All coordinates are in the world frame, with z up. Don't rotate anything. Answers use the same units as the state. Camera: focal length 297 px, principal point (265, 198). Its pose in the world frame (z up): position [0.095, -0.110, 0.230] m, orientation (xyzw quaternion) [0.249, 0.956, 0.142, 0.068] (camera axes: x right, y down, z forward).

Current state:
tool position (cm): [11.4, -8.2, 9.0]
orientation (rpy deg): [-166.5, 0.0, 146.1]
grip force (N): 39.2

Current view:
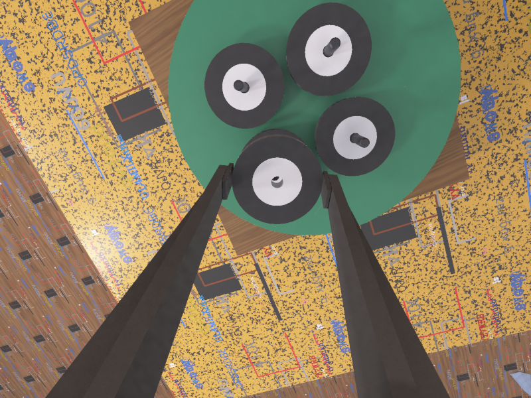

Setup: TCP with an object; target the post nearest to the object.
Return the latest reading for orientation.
[-166.5, 0.0, 146.1]
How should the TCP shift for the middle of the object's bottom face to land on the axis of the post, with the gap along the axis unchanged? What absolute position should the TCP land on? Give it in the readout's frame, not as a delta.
[11.5, -8.3, 9.0]
